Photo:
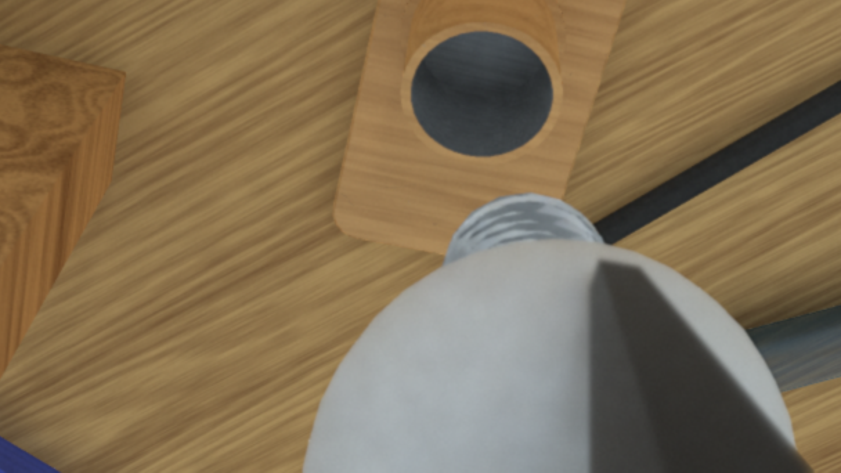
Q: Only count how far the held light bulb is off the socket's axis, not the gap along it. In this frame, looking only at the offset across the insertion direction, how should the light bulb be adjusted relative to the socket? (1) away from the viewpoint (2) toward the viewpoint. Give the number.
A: 2
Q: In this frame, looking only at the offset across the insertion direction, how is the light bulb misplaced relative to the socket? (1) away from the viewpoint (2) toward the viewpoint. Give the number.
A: 1
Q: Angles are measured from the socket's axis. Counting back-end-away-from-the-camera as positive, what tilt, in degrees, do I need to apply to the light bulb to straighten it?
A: 12 degrees
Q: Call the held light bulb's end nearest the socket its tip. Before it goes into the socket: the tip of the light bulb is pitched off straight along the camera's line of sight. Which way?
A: Away from the lens
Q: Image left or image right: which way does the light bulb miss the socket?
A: Image right
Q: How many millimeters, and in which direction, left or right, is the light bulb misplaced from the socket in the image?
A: 7 mm, right
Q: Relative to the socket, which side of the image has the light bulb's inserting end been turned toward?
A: Left
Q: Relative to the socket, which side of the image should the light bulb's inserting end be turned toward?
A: Right
